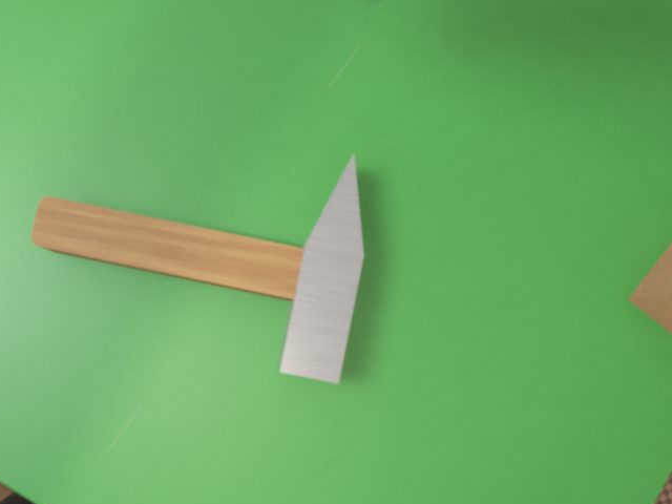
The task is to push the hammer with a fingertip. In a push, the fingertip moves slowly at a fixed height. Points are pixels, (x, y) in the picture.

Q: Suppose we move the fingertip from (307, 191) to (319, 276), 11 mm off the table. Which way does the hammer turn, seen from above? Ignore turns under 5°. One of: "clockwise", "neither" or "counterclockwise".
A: clockwise
